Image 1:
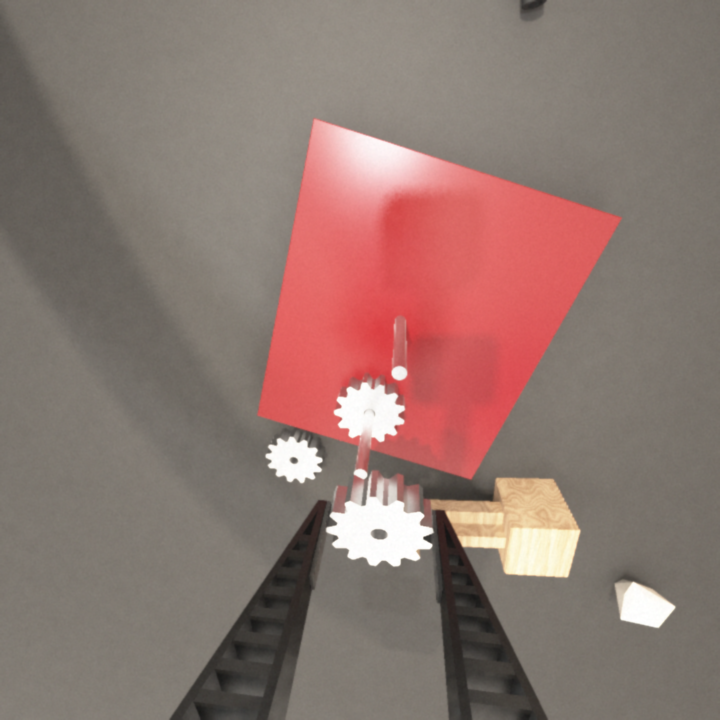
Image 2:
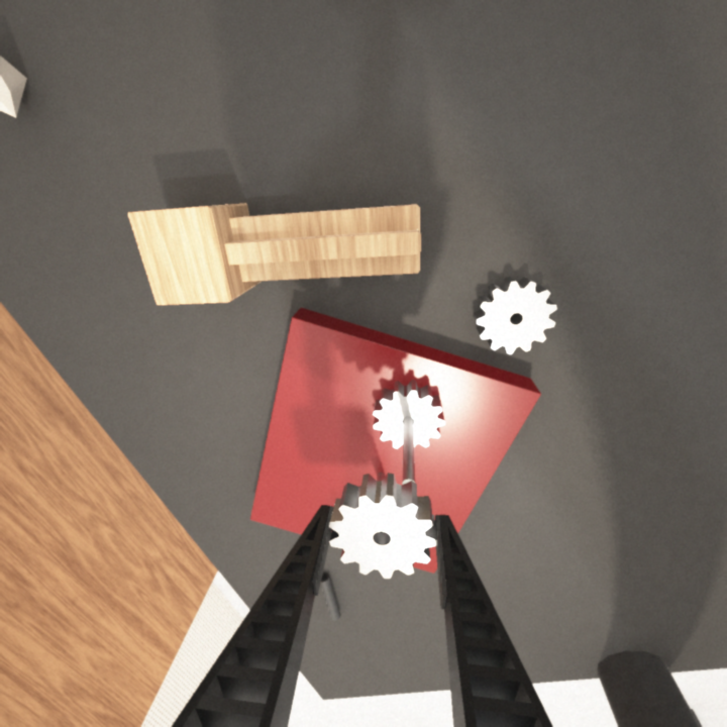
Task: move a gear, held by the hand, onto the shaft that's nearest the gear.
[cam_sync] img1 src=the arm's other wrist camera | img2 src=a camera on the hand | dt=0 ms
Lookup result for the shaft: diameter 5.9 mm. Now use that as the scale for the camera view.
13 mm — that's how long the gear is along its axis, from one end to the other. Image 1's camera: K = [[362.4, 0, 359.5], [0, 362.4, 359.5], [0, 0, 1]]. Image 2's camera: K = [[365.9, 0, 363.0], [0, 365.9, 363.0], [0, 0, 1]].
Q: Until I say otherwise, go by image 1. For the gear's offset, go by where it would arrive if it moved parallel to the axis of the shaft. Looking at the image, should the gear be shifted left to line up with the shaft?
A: Yes
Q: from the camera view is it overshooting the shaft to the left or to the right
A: to the right
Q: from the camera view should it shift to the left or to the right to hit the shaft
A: to the left
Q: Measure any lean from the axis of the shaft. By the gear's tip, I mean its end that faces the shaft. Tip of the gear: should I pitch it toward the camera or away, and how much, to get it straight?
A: Away, 4°
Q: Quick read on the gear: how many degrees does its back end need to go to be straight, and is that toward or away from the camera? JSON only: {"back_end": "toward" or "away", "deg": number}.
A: {"back_end": "toward", "deg": 4}
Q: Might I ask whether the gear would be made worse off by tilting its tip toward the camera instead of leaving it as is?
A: Yes
